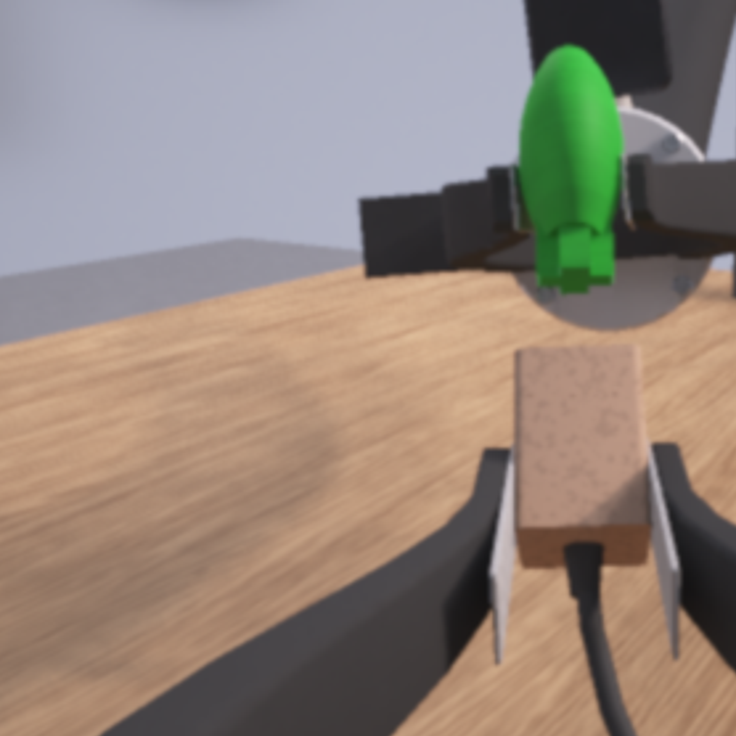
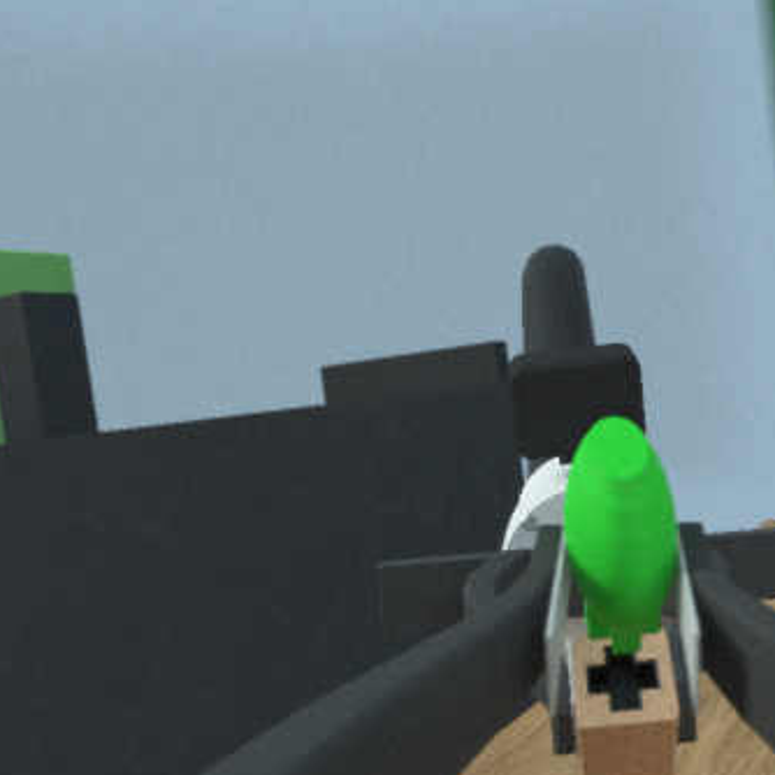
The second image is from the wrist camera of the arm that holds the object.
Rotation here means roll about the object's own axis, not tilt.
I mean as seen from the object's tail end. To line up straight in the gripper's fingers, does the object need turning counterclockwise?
no
